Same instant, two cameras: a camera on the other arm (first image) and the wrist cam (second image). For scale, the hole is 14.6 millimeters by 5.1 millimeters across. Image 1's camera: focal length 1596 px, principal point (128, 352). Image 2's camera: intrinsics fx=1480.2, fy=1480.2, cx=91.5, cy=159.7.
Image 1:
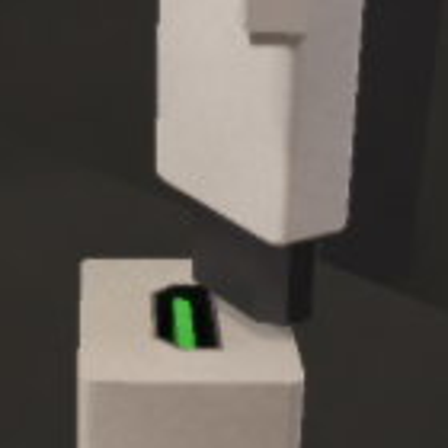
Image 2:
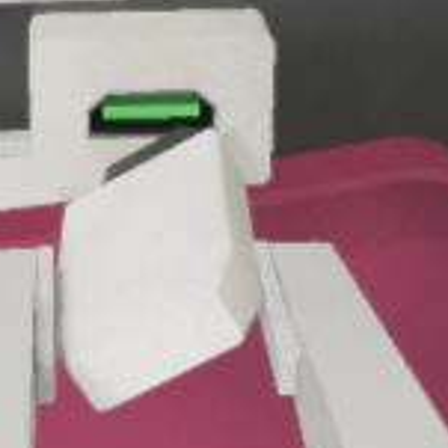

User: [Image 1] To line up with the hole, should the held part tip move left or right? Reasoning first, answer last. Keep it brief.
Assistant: Tip at (243, 296), hole at (184, 315)
Gap along the axis ≈ 1.8 mm
Pushed straight in, it lands at (242, 315)
Its miss has a component of 57.7 px right
Scale that way ≈ 11.21 px/mm
Offset = 57.7 / 11.21 = 5.1 mm
=> Left
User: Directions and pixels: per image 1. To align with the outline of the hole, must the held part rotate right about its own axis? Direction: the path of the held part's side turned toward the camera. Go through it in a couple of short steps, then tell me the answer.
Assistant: Across its tip, its midline runs from (222, 301) to (263, 291)
Matched to the hole, that would run from (217, 296) to (268, 296)
So it's rolled about 30° right
=> No
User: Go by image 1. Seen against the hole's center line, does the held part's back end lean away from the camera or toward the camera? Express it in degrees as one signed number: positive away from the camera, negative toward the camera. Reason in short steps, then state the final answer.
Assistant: If it were straight, the held part would be seen about 68° from end-on
It's seen about 65° from end-on
Its back end leans 68 - 65 = 3° toward the camera, so its tip points away from the camera
=> -3
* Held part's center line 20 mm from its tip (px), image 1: (252, 79)
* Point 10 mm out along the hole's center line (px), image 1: (188, 209)
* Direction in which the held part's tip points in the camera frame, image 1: [-0.01, 0.89, 0.46]
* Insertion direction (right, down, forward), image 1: [-0.02, 0.91, 0.41]
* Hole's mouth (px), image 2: (151, 113)
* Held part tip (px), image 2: (153, 160)
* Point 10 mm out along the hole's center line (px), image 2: (157, 146)
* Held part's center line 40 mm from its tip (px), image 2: (155, 327)
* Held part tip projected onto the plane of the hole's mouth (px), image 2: (152, 154)
